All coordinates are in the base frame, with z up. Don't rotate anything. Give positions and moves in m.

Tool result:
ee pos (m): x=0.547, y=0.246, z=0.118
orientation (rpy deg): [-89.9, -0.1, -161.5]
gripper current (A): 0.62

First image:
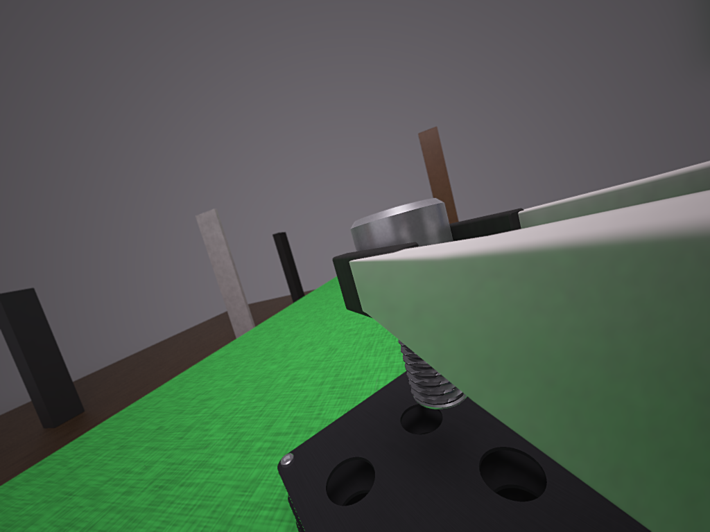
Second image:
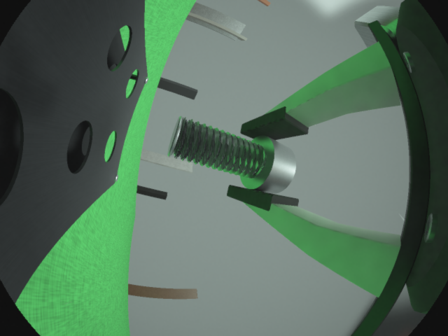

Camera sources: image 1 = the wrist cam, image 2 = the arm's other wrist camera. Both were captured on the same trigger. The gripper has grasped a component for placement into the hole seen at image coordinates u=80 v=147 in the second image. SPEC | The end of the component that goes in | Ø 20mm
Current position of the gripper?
x=0.547, y=0.246, z=0.118
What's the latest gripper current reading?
0.62 A
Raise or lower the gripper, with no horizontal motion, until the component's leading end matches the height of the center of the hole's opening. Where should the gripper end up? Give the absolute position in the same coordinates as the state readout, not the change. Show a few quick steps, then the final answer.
Now at x=0.547, y=0.246, z=0.118
Move by x=0.000, y=0.000, z=-0.037
x: 0.547 + 0.000 = 0.547
y: 0.246 + 0.000 = 0.246
z: 0.118 - 0.037 = 0.081
Answer: x=0.547, y=0.246, z=0.081
